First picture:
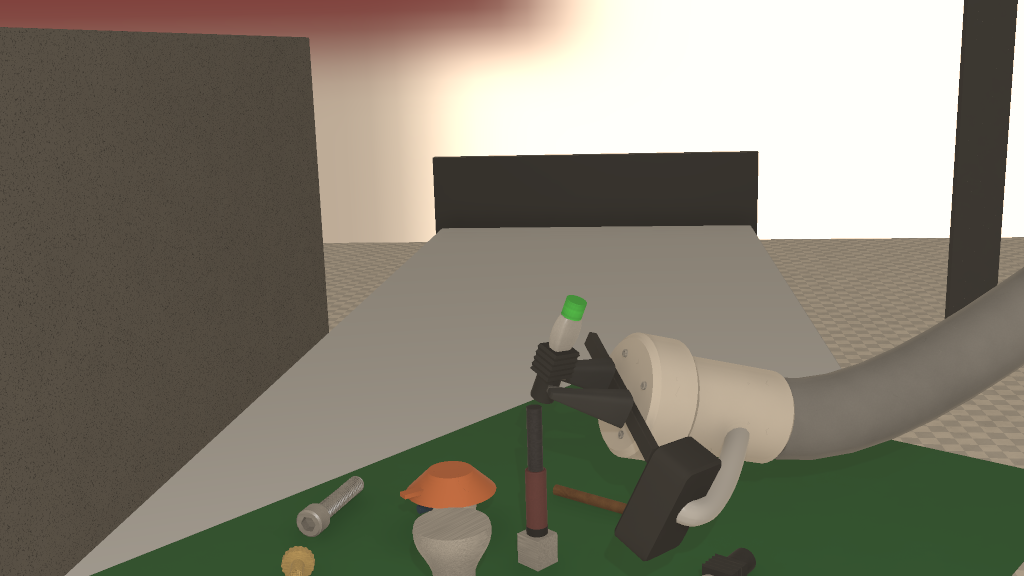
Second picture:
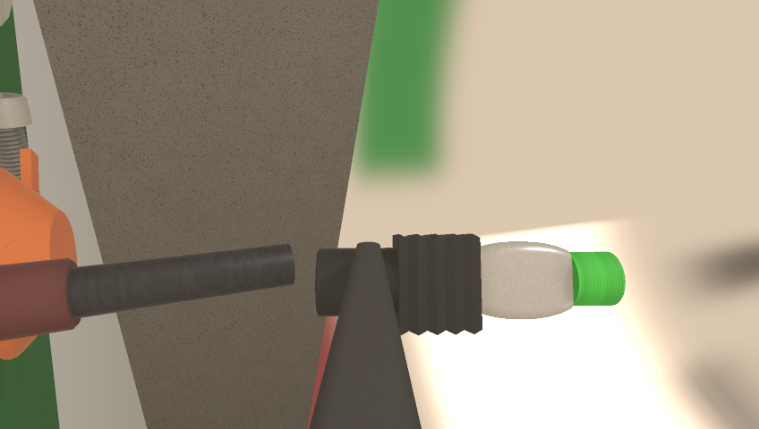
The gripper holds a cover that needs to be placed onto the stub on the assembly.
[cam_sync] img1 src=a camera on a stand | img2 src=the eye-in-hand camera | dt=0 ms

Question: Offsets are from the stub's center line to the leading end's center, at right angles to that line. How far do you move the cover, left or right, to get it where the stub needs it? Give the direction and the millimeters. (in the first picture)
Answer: 4.8 mm left
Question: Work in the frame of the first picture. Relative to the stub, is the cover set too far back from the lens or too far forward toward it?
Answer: Too far back from the lens, 1.5 mm.
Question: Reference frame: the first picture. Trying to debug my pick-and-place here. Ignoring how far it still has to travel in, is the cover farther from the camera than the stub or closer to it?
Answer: Farther
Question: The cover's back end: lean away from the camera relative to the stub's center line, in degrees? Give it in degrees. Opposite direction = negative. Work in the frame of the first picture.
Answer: -11
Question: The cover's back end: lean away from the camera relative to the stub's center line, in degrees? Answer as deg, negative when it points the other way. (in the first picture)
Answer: -11
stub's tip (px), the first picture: x=533, y=406
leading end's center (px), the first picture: x=542, y=397
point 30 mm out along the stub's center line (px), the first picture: x=532, y=357
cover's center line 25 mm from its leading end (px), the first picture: x=555, y=360
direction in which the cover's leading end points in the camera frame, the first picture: [-0.29, 0.87, 0.39]
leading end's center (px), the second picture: x=318, y=281
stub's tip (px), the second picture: x=289, y=264
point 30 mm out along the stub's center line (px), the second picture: x=410, y=247
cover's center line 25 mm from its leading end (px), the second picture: x=432, y=280
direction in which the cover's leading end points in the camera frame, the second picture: [-1.00, 0.00, -0.06]
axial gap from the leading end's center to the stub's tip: 5.3 mm
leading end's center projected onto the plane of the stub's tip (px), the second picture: x=294, y=285
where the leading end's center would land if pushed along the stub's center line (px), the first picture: x=542, y=405
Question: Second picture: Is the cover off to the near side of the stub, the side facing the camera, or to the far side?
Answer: near
